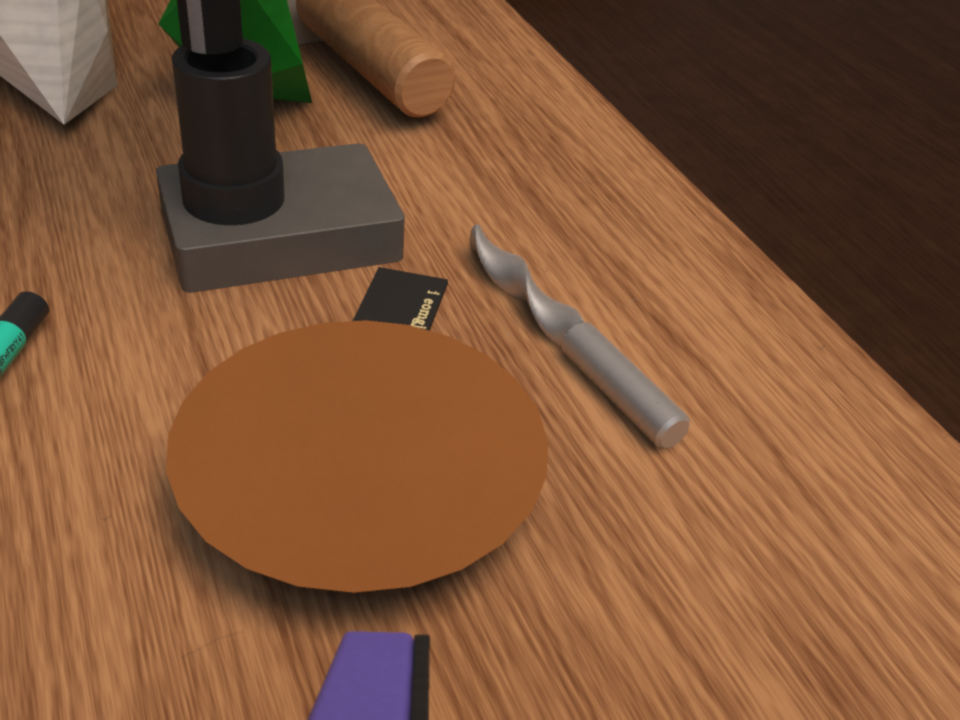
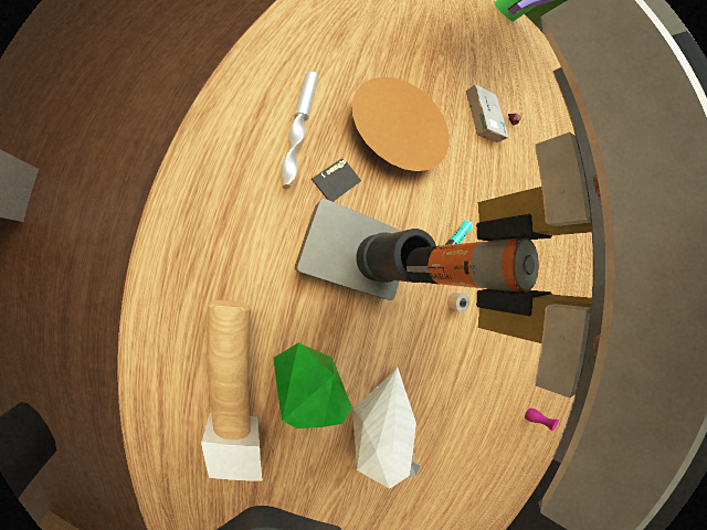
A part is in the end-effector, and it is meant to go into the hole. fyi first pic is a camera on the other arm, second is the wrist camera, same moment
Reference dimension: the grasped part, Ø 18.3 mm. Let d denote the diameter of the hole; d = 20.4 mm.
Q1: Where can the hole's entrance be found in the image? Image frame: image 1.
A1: (221, 56)

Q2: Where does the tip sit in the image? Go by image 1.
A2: (212, 42)

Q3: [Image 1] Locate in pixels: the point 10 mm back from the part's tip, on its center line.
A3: (209, 10)

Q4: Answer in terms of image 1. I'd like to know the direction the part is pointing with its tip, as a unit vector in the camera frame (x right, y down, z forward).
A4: [-0.07, 0.76, 0.65]

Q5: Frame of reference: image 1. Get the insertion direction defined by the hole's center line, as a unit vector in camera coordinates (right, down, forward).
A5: [-0.07, 0.76, 0.65]

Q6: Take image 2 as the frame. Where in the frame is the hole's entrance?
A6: (417, 255)

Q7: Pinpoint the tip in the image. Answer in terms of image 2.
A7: (420, 265)

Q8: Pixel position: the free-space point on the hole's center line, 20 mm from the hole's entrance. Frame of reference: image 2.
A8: (441, 254)

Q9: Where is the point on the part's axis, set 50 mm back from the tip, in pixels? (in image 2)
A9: (494, 265)

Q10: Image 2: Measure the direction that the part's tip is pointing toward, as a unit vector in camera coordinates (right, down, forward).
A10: [-0.34, 0.00, 0.94]

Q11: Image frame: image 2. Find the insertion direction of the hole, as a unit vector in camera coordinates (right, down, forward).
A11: [-0.34, 0.00, 0.94]

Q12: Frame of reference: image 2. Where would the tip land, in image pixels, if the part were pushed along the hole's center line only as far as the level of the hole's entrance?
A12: (417, 265)

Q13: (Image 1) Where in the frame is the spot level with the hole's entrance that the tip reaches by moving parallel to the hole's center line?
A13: (213, 49)

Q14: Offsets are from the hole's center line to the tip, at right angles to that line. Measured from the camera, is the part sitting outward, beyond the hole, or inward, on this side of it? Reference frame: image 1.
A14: Outward

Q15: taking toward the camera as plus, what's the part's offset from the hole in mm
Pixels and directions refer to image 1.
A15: -4.5 mm
